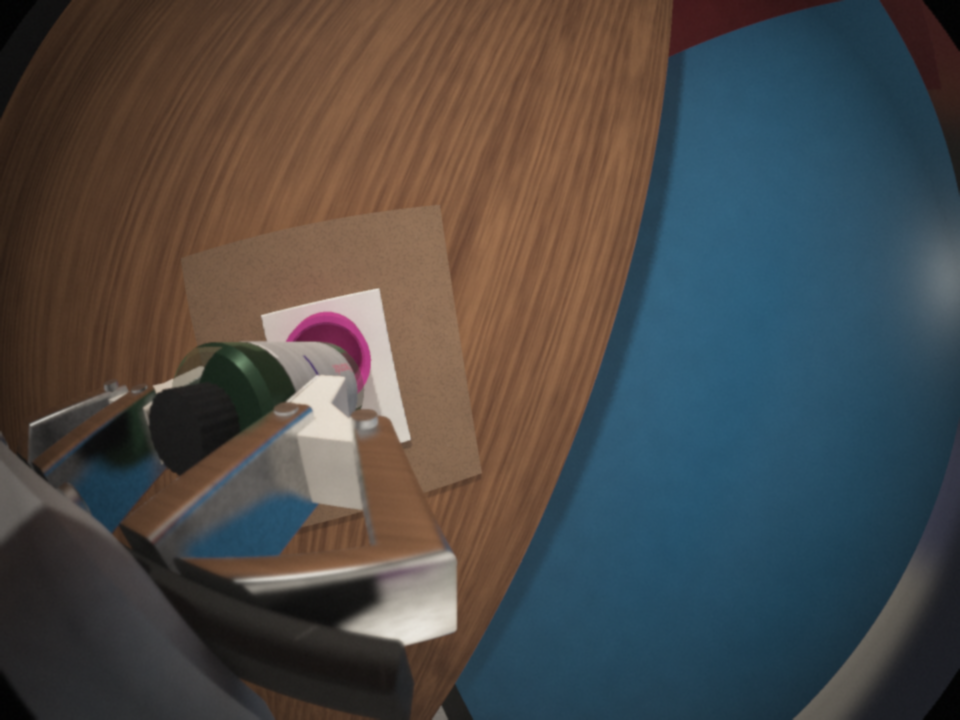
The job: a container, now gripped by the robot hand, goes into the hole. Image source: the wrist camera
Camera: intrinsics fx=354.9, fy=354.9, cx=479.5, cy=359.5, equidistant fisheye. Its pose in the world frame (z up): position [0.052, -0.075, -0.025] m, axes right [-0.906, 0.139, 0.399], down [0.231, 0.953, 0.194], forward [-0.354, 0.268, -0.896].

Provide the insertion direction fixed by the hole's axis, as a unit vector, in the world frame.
[0.00, 0.00, -1.00]

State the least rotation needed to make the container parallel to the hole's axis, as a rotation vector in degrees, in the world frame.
[-13, -21, 0]

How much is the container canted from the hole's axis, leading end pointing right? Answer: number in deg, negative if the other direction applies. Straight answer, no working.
23

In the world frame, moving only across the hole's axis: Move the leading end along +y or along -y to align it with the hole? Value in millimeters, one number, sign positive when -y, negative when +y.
0.0

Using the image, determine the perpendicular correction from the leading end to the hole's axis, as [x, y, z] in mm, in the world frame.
[-0.4, 0.0, 0.0]

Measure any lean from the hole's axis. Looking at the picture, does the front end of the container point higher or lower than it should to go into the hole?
lower

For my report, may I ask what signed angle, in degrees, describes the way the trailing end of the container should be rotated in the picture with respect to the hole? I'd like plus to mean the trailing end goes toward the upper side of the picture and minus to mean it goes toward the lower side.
-10°
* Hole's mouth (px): [326, 362]
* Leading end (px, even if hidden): [323, 387]
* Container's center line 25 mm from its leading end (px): [290, 397]
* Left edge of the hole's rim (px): [289, 365]
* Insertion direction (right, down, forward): [-0.40, -0.19, 0.90]
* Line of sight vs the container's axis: 26 deg
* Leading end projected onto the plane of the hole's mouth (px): [325, 362]
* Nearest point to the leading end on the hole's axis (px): [324, 387]
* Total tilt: 25 deg
